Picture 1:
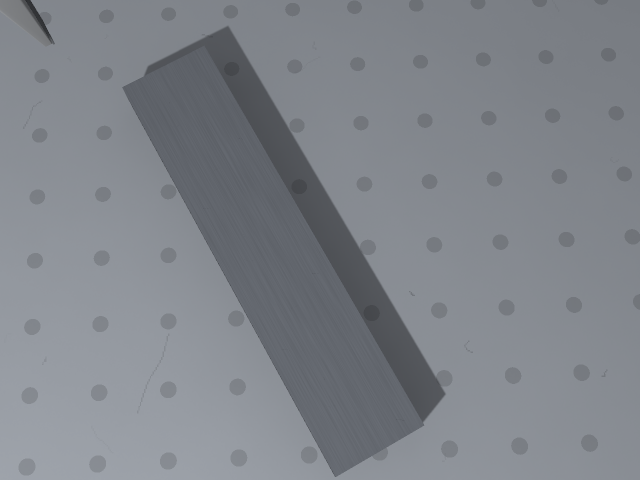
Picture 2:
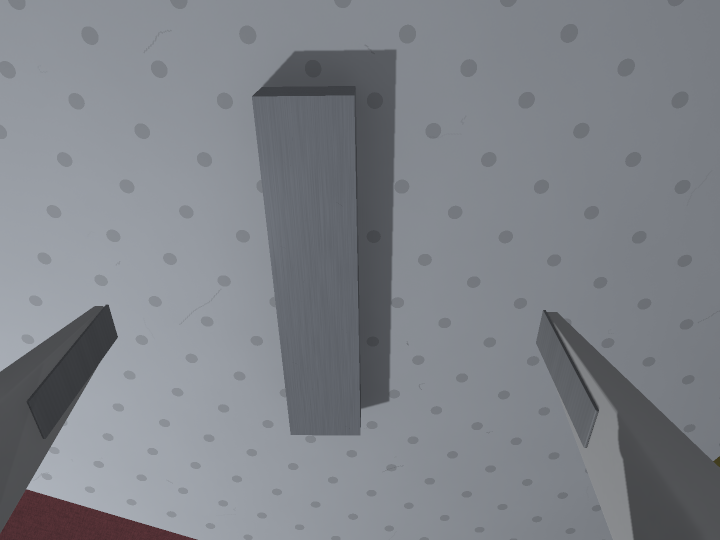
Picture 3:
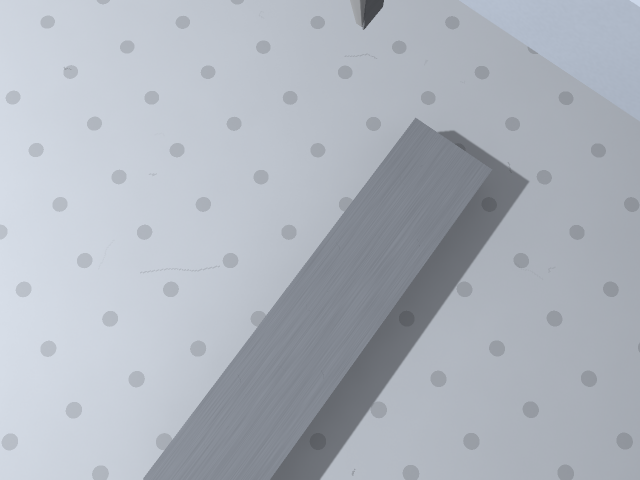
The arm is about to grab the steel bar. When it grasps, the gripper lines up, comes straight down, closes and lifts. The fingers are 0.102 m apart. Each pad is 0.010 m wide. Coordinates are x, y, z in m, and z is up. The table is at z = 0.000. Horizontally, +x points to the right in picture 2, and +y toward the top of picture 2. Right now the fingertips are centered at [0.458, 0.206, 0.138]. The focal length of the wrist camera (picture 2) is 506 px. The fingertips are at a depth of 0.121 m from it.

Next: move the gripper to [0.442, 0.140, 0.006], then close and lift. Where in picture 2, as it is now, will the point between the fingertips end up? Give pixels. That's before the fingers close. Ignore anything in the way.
[319, 280]

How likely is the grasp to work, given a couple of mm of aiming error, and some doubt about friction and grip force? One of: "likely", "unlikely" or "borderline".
likely

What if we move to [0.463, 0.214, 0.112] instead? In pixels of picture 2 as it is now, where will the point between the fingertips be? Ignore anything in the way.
[350, 246]

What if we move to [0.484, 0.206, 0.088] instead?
[418, 234]

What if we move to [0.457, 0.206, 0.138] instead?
[322, 323]

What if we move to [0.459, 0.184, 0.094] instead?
[341, 302]
